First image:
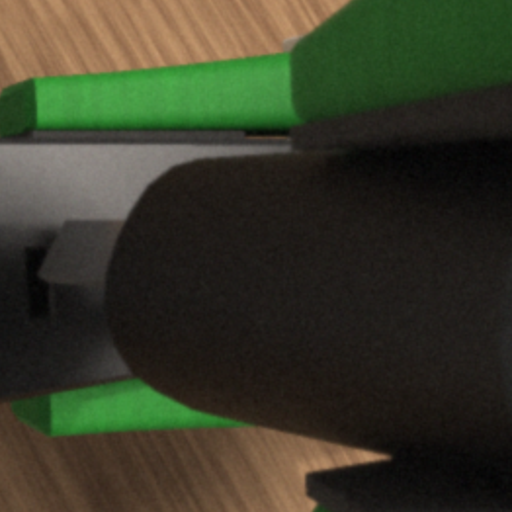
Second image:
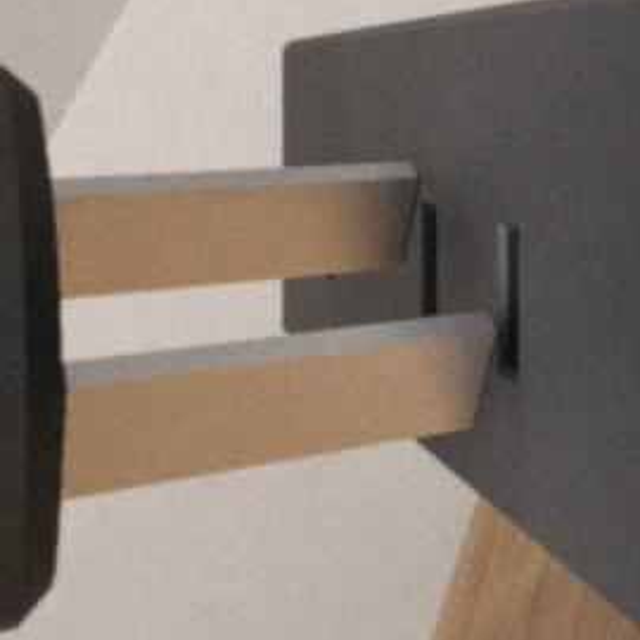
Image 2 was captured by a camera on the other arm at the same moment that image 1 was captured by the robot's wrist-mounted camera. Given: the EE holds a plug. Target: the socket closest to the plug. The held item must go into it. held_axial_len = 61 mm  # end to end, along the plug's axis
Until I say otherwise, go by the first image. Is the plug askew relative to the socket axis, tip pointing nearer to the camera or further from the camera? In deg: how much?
nearer, 2.4°

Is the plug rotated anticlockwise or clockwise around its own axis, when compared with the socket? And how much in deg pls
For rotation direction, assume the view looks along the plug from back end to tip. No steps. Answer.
clockwise, 31.7°

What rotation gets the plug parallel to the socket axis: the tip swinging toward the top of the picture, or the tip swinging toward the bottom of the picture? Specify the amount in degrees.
down, 0.2°

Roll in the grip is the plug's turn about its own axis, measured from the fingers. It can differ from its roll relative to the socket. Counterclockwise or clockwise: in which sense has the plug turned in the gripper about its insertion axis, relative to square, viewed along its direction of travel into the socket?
Clockwise

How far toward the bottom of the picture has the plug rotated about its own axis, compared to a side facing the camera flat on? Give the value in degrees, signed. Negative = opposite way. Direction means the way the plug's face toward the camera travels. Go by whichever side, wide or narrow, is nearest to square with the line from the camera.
-22.3
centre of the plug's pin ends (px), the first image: (103, 278)
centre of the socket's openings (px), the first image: (97, 278)
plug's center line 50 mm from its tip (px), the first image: (493, 310)
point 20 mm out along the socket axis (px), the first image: (207, 286)
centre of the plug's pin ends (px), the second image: (446, 286)
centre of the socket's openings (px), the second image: (465, 283)
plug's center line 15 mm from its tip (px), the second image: (128, 320)
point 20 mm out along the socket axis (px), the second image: (28, 322)
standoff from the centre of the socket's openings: 1.1 mm
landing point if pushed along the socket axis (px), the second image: (466, 284)
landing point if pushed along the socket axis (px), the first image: (98, 278)

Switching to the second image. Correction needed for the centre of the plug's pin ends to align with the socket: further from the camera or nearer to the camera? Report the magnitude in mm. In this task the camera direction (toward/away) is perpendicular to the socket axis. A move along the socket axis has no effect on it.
further, 0.2 mm

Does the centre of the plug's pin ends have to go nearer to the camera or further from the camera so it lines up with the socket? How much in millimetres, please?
further, 0.2 mm
